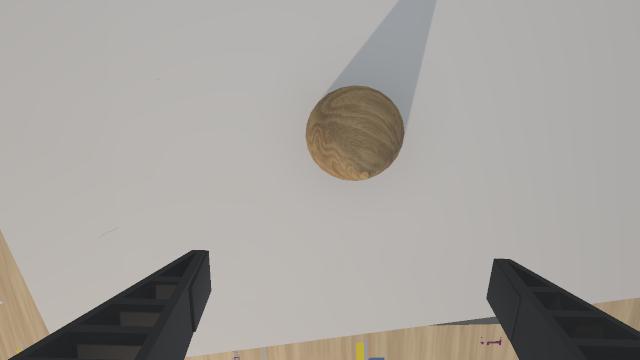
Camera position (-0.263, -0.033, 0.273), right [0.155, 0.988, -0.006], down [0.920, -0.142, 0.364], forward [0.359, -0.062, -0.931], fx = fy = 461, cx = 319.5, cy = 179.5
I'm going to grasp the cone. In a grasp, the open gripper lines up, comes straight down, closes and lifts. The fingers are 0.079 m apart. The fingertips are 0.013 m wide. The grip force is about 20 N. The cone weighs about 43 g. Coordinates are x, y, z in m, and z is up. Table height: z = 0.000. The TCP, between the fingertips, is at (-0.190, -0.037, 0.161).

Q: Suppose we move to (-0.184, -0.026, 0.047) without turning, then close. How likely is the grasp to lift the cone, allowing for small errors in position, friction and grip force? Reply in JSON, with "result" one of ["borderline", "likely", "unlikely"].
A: {"result": "likely"}
